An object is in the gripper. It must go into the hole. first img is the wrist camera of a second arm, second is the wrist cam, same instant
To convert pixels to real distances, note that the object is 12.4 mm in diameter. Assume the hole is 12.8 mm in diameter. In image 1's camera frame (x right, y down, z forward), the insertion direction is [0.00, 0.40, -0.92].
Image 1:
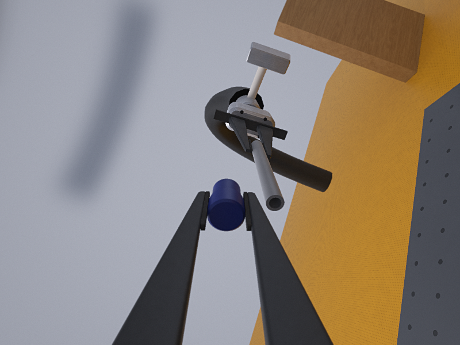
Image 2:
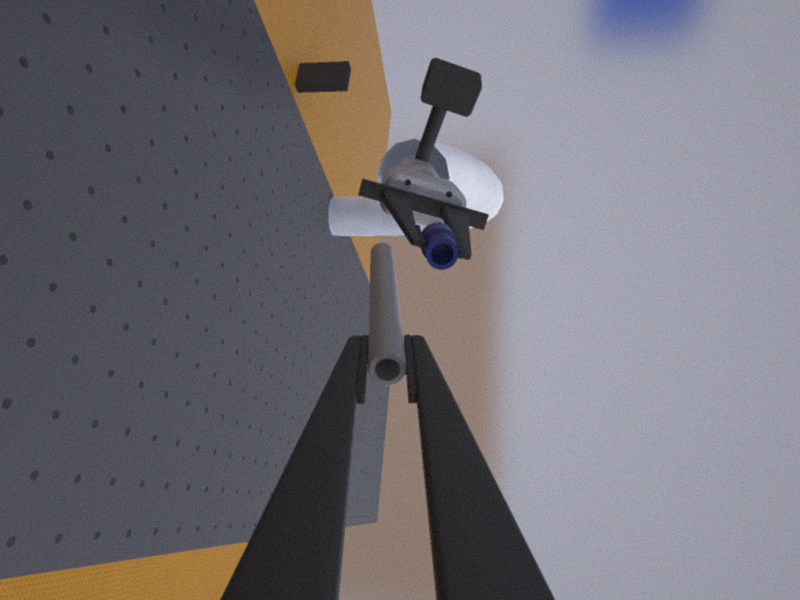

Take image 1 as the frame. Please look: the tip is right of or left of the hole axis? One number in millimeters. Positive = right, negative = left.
+30.4
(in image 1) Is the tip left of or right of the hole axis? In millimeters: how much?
30.4 mm right
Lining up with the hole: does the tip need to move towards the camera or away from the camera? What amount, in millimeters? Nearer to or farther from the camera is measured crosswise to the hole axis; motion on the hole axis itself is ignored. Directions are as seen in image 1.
14.1 mm towards
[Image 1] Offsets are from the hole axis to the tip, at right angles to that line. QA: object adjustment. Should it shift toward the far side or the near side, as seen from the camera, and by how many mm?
Near side, 14.1 mm
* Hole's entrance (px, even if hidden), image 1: (226, 191)
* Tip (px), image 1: (275, 203)
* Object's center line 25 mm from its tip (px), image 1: (269, 186)
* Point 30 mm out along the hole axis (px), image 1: (226, 172)
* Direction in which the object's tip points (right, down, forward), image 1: [0.01, 0.40, -0.92]
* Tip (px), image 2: (381, 253)
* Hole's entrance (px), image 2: (442, 254)
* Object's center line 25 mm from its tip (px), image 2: (382, 268)
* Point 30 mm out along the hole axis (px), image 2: (449, 272)
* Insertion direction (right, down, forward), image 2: [-0.04, -0.39, 0.92]
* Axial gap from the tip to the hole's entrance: 0.2 mm
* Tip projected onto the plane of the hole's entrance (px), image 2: (381, 253)
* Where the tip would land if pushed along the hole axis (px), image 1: (275, 203)
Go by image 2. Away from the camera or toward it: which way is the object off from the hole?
toward
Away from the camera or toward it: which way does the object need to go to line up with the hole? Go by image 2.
away
